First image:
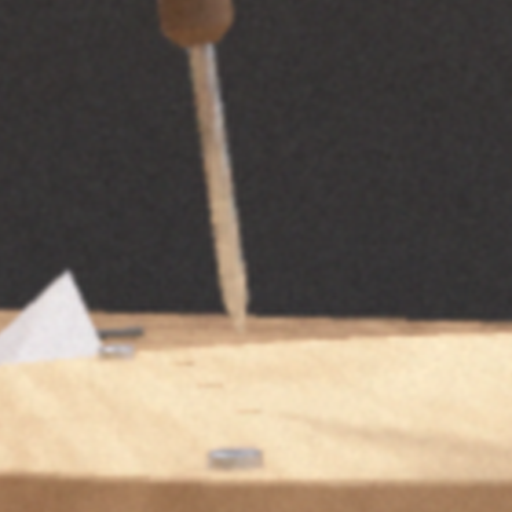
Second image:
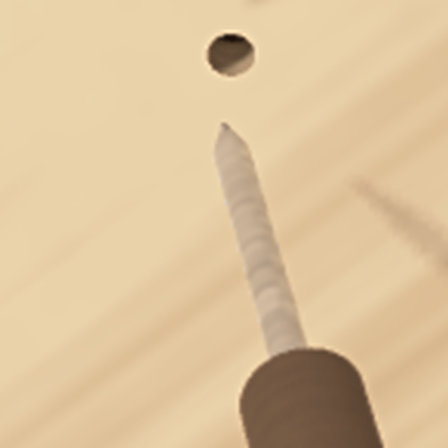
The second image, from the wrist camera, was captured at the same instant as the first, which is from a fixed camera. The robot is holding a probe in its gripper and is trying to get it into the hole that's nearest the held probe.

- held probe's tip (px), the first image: [240, 332]
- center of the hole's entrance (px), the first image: [247, 410]
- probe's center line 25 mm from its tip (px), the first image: [203, 67]
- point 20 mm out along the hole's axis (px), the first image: [243, 198]
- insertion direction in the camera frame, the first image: [0.04, 0.96, 0.27]
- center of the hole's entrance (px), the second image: [231, 55]
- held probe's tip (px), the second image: [223, 124]
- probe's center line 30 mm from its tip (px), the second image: [305, 412]
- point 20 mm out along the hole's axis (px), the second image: [224, 218]
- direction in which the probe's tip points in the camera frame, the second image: [-0.24, -0.50, 0.83]
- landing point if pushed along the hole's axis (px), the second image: [225, 67]
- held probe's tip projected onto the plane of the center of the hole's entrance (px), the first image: [241, 410]

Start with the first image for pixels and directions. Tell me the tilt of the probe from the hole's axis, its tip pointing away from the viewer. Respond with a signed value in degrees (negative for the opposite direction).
6.8

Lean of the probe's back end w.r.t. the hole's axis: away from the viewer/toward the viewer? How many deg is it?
toward, 6.8°

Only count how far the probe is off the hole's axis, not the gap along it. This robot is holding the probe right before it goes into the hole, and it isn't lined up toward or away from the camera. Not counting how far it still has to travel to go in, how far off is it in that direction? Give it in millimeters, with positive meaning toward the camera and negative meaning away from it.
-1 mm

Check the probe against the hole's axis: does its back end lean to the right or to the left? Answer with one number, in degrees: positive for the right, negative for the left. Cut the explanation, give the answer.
-6.8

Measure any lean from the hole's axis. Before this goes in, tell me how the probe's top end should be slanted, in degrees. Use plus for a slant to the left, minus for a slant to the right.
-6.8°
